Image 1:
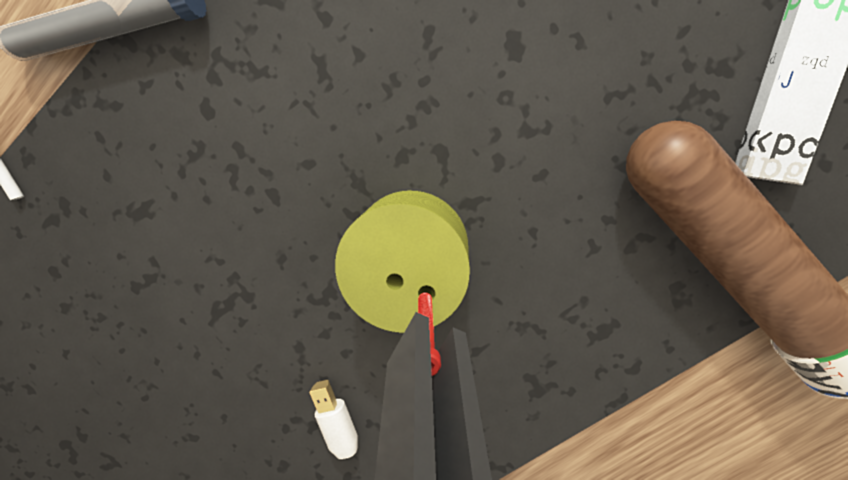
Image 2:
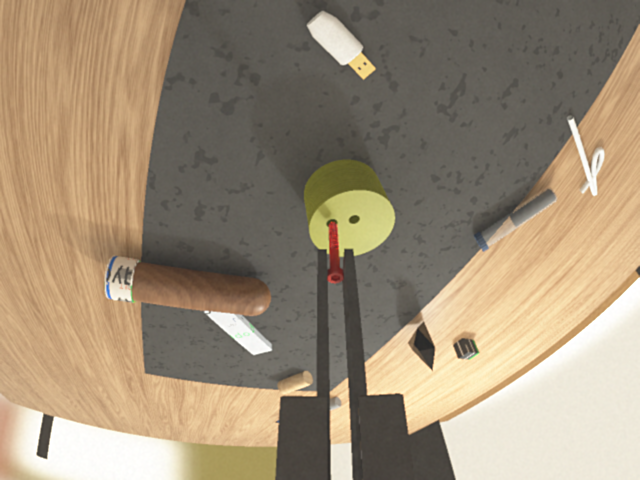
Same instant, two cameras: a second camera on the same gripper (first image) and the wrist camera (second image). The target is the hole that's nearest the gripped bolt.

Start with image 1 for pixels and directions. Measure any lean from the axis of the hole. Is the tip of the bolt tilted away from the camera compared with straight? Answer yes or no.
no
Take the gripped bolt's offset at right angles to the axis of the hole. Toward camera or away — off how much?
1 mm away from the camera.
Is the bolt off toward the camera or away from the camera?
away from the camera
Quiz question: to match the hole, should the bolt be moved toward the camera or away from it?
Toward it
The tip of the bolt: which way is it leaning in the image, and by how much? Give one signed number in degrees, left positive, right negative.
7°
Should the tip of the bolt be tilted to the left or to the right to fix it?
The tip should be tilted to the right.
